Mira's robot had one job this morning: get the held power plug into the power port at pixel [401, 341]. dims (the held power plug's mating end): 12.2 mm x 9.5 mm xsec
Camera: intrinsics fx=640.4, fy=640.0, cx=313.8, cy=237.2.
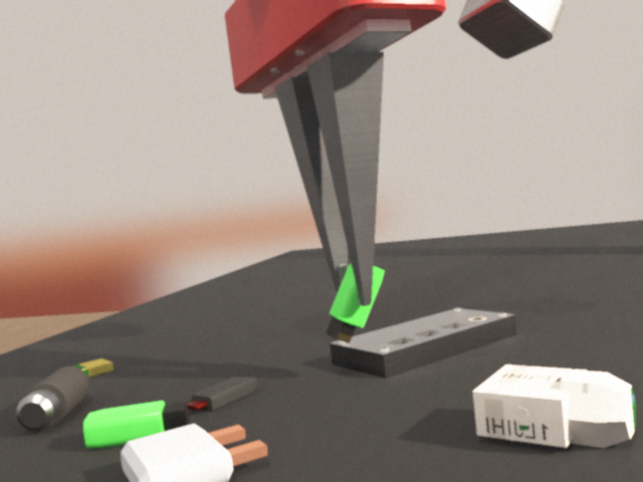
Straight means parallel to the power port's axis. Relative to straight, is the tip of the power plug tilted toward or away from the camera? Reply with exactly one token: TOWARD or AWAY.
TOWARD
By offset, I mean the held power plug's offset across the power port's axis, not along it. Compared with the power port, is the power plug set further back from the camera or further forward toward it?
Further forward
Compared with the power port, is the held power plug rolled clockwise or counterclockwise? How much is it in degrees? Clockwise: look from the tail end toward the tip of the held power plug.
Clockwise, 10.0 deg
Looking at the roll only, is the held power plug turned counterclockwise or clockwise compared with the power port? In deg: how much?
Clockwise, 10.0 deg
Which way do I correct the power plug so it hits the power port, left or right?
right
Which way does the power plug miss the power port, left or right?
left
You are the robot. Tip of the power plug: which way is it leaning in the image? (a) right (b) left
b
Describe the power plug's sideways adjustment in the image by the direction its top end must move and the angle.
Left, 27.9°
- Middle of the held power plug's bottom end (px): (338, 338)
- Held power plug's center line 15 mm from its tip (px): (349, 312)
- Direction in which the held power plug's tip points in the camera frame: [-0.37, 0.93, 0.00]
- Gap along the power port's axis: 8.5 mm
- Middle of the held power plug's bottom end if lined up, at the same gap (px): (400, 326)
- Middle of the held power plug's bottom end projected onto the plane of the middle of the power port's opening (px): (340, 354)
